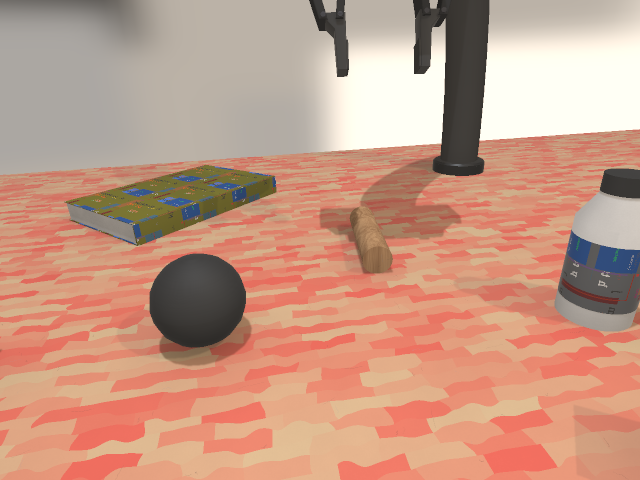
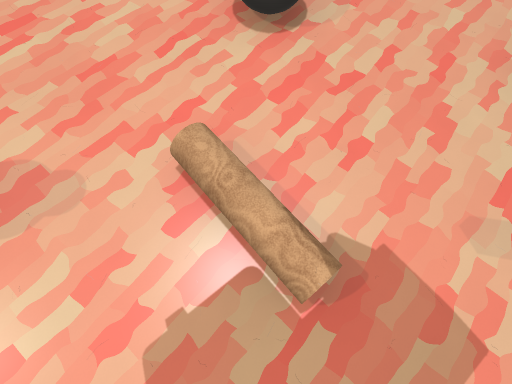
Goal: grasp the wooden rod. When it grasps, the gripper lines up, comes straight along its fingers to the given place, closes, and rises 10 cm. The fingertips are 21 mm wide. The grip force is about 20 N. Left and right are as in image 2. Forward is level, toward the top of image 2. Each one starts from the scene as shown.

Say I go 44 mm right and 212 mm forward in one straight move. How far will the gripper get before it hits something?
All the way

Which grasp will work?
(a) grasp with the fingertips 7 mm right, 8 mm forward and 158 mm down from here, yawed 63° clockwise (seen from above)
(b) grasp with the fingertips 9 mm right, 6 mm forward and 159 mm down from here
(b)

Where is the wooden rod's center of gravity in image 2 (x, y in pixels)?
(249, 205)

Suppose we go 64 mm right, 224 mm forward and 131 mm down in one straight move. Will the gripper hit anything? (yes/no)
yes

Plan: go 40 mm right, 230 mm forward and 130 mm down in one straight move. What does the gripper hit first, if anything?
The ball

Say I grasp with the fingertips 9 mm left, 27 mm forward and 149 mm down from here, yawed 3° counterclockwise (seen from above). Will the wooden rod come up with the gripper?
No

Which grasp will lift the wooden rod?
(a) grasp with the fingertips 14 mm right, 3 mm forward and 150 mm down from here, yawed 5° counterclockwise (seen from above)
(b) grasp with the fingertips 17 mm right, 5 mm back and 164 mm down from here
(b)

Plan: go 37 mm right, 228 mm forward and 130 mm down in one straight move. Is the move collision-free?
No.

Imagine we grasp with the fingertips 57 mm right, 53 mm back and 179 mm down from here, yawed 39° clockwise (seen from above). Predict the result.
A finger hits the table on the way in.

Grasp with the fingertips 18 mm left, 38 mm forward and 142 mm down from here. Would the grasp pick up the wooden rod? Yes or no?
No

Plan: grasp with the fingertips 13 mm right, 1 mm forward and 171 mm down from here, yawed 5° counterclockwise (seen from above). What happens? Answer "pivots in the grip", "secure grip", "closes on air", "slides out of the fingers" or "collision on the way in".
secure grip

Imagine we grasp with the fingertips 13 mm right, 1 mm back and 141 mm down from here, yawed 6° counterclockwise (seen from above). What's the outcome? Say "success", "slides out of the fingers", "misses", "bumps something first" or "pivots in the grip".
misses

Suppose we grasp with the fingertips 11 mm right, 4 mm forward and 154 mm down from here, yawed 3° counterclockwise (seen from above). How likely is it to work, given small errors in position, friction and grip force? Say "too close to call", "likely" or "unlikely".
too close to call
